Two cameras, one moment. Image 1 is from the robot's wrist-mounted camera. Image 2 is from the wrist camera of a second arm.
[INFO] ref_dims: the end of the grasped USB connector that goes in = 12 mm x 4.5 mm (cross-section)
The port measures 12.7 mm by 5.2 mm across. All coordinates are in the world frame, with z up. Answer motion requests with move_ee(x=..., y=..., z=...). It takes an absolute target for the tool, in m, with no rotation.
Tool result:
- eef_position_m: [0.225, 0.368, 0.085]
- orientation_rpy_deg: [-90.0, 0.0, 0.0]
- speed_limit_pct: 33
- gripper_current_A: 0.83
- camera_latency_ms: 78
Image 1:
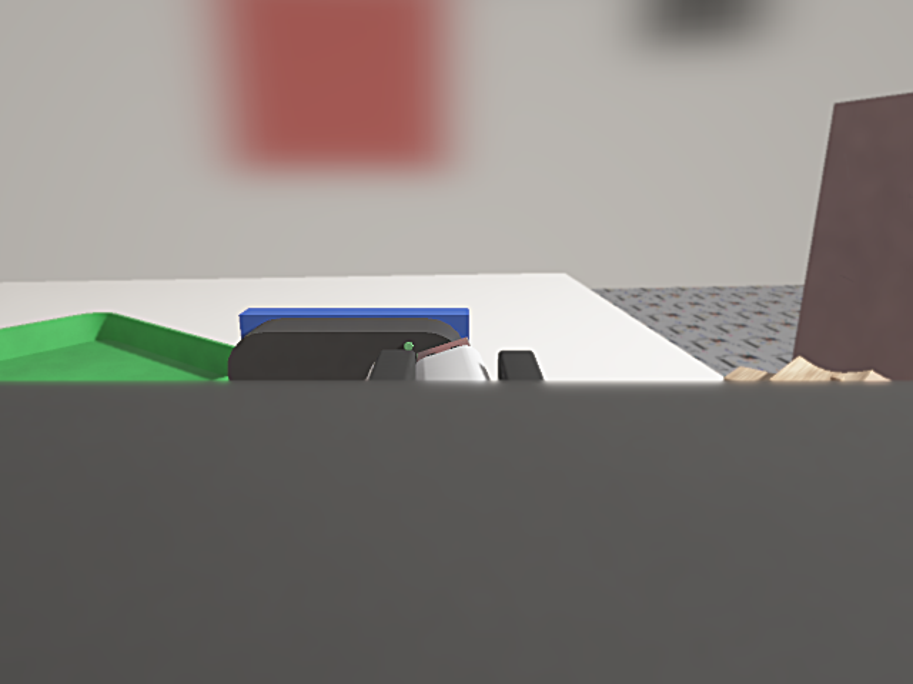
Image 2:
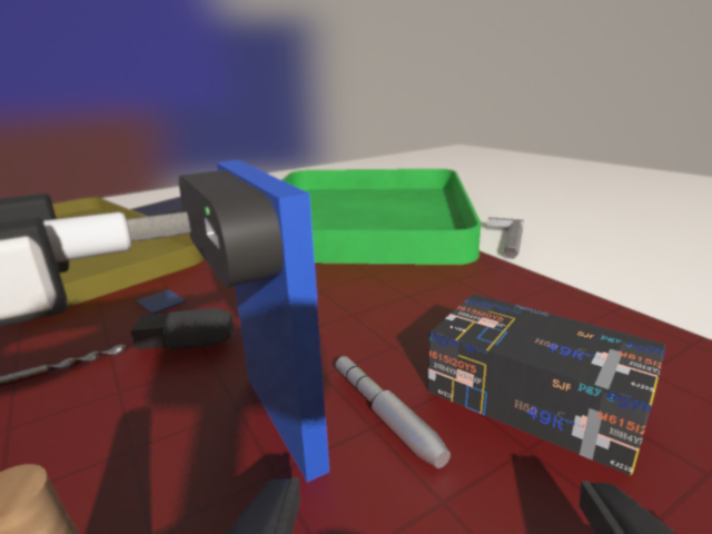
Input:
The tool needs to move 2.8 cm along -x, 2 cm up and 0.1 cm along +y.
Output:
move_ee(x=0.197, y=0.369, z=0.105)
